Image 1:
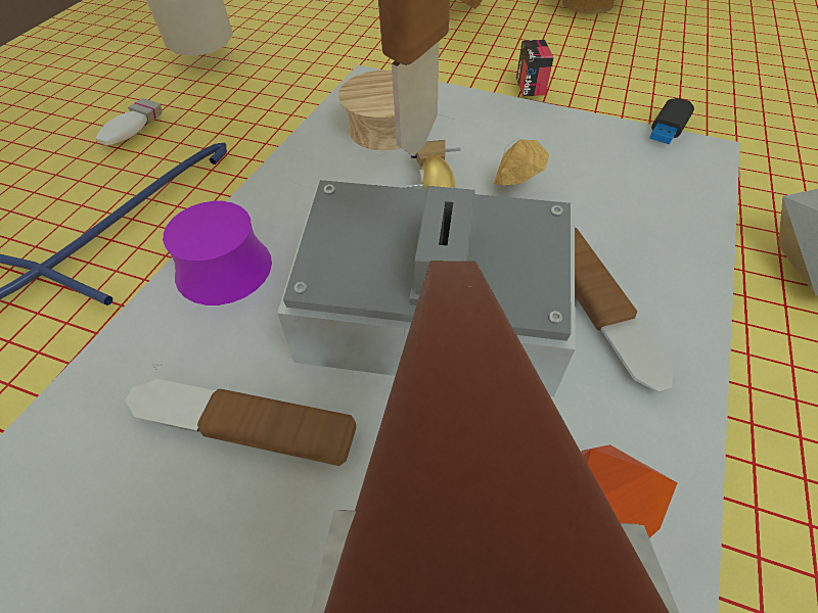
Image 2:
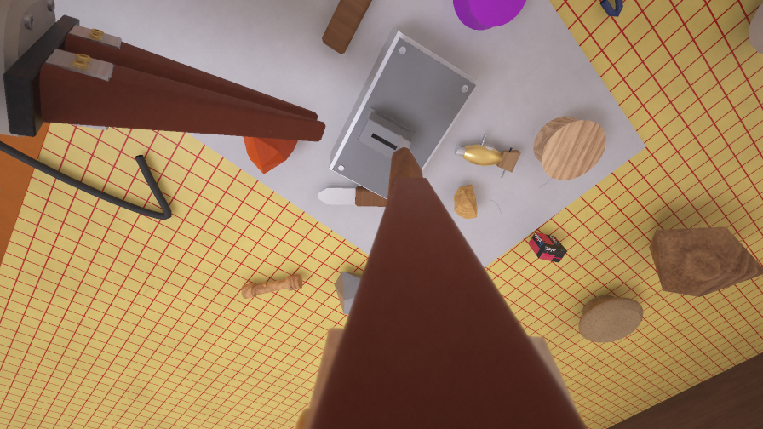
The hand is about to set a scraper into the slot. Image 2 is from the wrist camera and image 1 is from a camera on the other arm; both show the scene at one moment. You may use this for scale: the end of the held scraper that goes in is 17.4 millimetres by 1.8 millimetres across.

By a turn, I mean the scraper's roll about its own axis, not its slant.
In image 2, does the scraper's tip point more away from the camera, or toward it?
away
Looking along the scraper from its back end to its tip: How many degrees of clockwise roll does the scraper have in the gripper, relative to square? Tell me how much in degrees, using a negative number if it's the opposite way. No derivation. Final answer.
-31
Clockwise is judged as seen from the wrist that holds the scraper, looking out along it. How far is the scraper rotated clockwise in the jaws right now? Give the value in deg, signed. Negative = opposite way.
-31
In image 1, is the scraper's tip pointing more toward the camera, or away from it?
away
